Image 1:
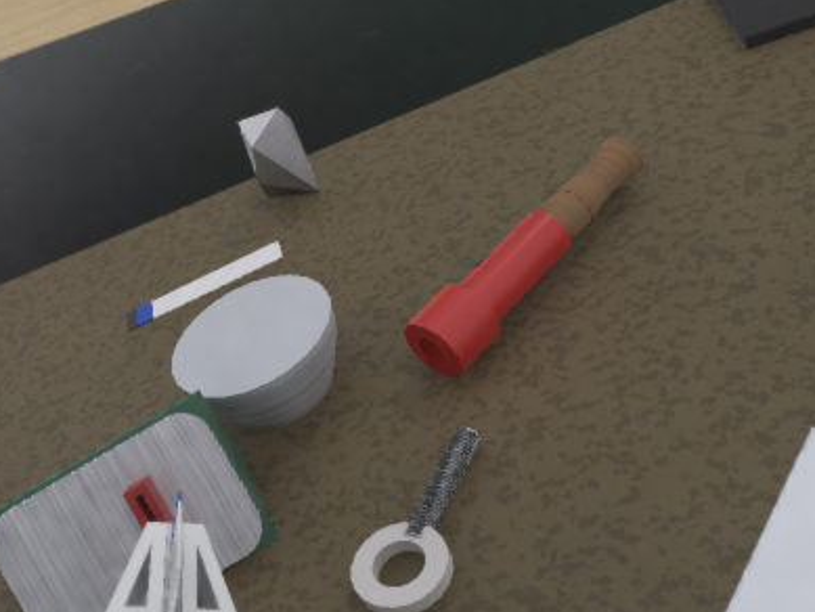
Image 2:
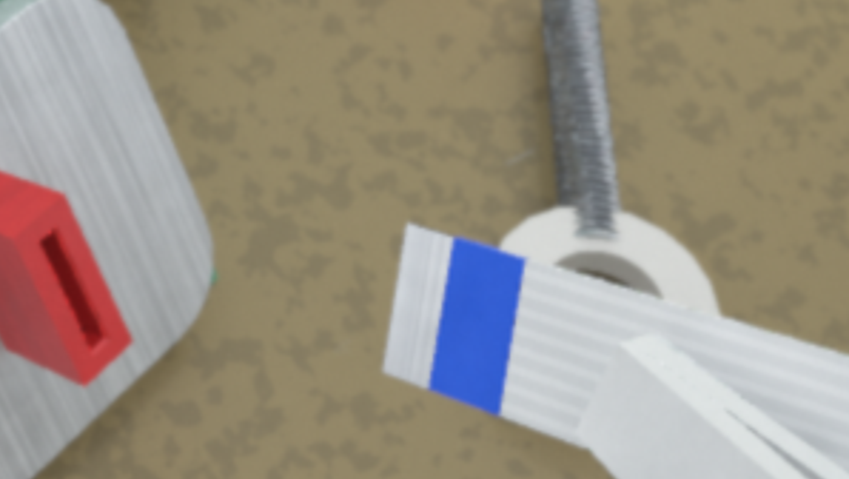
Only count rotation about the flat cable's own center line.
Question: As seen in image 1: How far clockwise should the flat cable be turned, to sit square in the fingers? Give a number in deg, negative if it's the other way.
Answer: -6

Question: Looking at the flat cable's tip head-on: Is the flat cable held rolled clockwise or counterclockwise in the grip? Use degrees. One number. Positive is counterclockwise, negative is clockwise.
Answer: 6

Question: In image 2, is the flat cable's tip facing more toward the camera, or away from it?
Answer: Away

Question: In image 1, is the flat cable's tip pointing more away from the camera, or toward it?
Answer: Away
